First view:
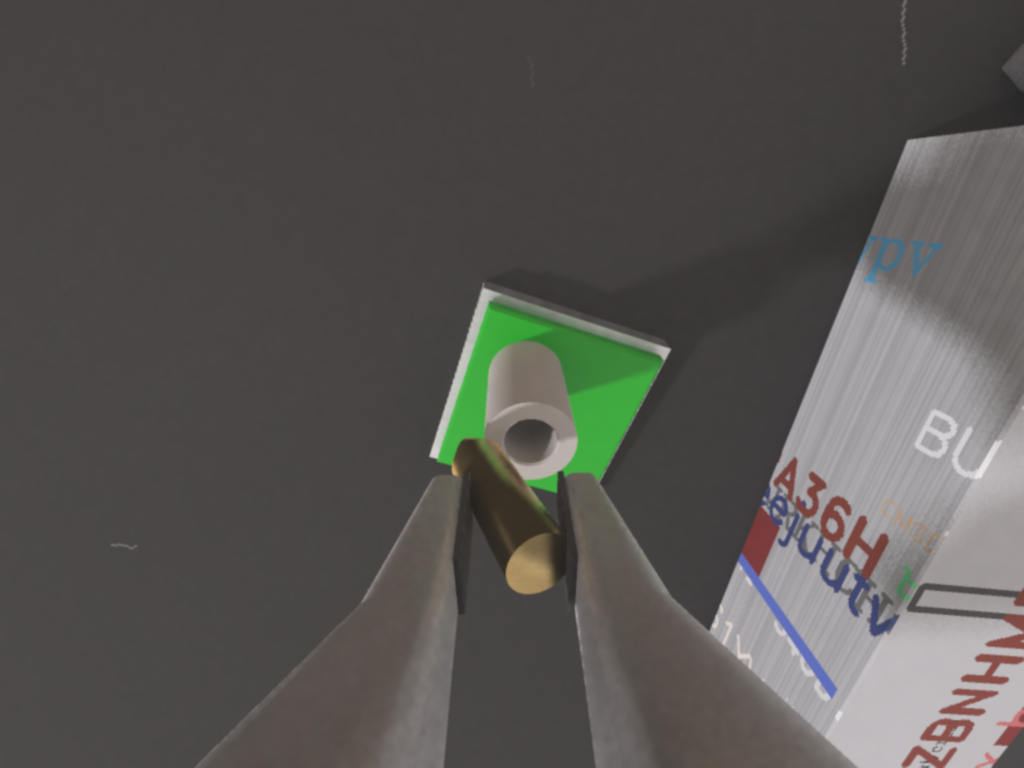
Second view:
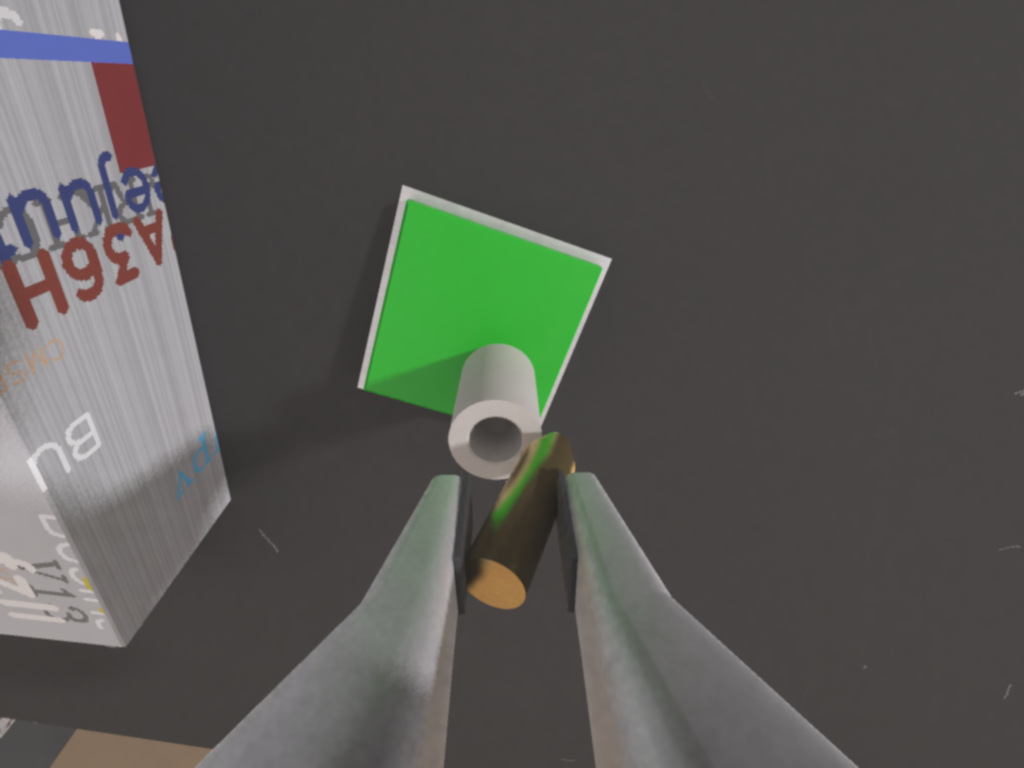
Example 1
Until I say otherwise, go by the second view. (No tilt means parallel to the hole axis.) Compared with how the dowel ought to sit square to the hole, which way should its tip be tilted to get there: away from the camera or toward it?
Away from the camera

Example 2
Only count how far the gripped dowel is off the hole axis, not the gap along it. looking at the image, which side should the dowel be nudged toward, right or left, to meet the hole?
left

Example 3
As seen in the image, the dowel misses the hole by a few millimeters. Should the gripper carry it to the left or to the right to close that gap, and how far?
To the left, 13.2 mm

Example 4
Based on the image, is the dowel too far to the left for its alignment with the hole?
No

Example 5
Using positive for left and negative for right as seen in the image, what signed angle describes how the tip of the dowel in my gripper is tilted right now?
-21.2°

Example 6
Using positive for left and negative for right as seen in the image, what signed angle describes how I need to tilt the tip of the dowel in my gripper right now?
21.2°

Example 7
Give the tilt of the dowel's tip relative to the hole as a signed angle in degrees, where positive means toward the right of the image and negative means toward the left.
+21.2°
